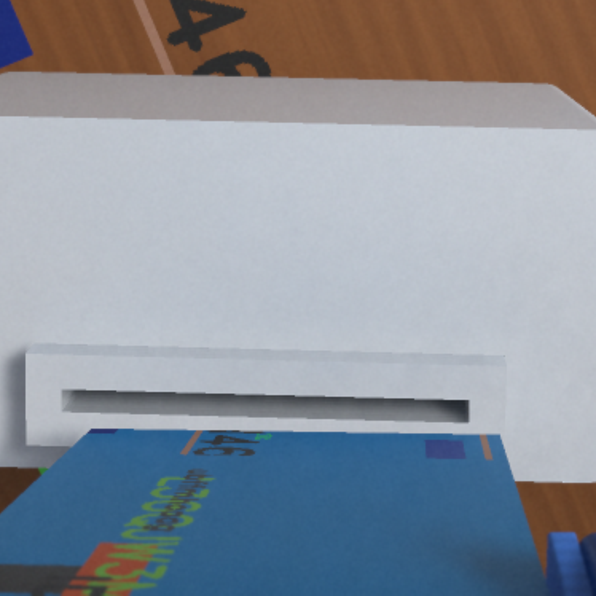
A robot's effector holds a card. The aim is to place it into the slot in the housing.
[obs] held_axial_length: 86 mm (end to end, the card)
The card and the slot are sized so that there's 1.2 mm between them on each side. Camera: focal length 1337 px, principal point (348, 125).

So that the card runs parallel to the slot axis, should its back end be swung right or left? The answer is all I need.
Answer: Right
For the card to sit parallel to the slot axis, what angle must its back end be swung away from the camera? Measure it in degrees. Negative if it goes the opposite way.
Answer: 8
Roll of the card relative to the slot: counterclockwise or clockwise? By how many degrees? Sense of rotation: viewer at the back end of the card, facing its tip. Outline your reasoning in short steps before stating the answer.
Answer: Across its tip, its midline runs from (102, 431) to (489, 437)
Matched to the slot, that would run from (102, 427) to (489, 441)
So it's rolled about 1° counterclockwise
Answer: Counterclockwise, 1°
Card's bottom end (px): (294, 434)
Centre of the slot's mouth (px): (264, 406)
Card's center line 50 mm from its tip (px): (250, 552)
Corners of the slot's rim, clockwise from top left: (61, 389), (469, 400), (468, 423), (61, 412)
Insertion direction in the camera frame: [0.02, -0.13, 0.99]
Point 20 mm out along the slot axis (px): (251, 461)
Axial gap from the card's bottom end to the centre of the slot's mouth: 8.0 mm
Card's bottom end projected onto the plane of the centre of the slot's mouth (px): (298, 413)
